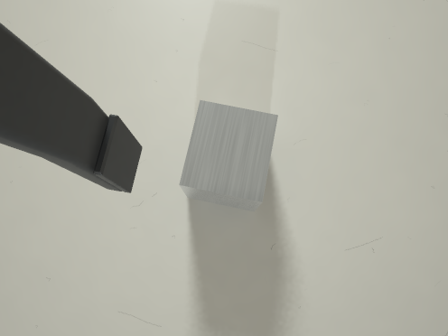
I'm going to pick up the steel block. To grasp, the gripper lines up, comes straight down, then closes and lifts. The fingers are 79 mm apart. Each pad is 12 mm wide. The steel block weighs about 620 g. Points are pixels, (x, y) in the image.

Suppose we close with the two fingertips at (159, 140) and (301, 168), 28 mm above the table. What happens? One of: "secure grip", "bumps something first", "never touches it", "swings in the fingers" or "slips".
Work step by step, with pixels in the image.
Way in: clear.
The fingers overlap it by 12 mm from their tips.
Width at the pads: 41 mm
Once gripped, the pads press on it head-on.
Weight: about 620 g
Center of mass: (229, 159), 1 mm horizontally from the middle of where it's gripped
The pads can hold that.
Answer: secure grip
